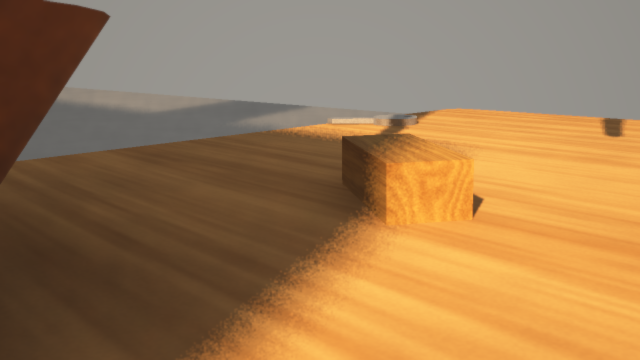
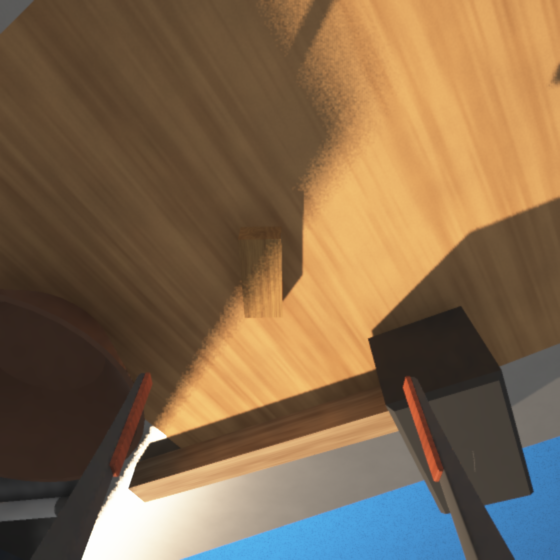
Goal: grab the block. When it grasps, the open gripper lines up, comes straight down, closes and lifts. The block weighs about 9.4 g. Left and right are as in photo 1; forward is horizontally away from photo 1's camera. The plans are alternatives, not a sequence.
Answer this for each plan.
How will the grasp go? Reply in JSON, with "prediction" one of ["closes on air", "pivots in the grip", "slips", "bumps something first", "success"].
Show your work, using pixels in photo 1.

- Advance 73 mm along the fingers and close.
Open fingertips: [244, 202] and [623, 182]
Their height above the table: 4 mm
Way in: clear.
The fingers overlap it by 11 mm from their tips.
Width at the pads: 22 mm
Once gripped, the pads press on it about 5° from head-on.
Weight: about 9.4 g
Center of mass: [399, 172], 8 mm horizontally from the middle of where it's gripped
The pads can hold that.
Answer: {"prediction": "success"}

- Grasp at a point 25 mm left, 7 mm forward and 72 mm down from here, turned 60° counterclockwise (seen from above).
Open fingertips: [262, 238] and [397, 155]
Their height above the table: 4 mm
Way in: clear.
The fingers overlap it by 11 mm from their tips.
They meet a corner or a slope.
That's too steep for friction to hold.
Answer: {"prediction": "slips"}
